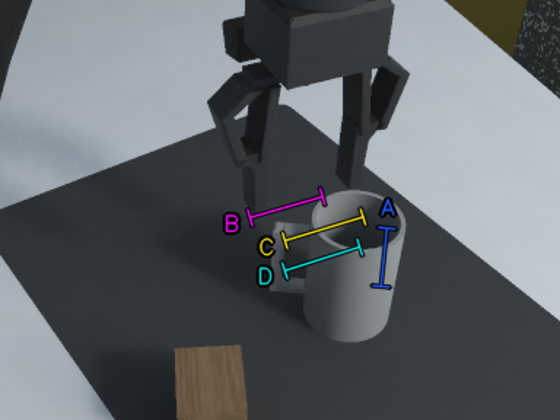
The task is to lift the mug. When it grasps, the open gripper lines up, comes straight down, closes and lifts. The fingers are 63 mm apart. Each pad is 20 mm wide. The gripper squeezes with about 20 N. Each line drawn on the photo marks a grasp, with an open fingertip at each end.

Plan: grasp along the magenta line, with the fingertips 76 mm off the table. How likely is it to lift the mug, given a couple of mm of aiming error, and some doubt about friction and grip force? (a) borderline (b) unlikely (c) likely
b
